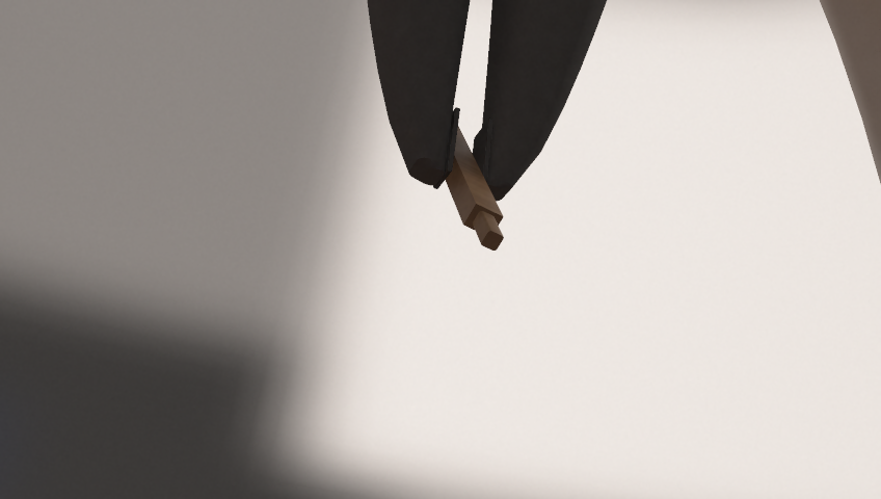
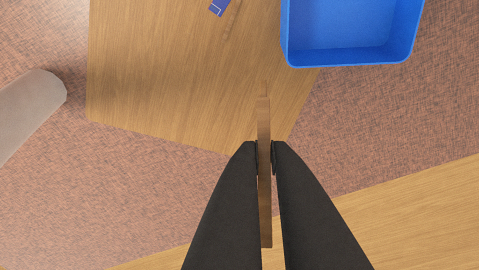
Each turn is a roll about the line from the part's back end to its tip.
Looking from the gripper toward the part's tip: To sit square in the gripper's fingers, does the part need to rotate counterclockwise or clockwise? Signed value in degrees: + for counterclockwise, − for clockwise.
-9.1

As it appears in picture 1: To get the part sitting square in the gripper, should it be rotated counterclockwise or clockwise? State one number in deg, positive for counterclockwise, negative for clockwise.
9.1

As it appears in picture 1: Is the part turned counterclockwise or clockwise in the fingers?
Clockwise
